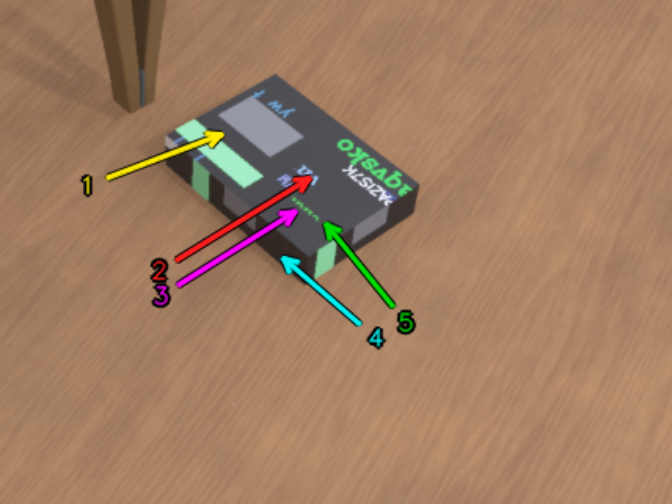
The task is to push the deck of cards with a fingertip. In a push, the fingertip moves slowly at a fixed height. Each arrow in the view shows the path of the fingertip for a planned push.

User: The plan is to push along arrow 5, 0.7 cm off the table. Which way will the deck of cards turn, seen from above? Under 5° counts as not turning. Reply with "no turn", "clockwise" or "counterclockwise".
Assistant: no turn
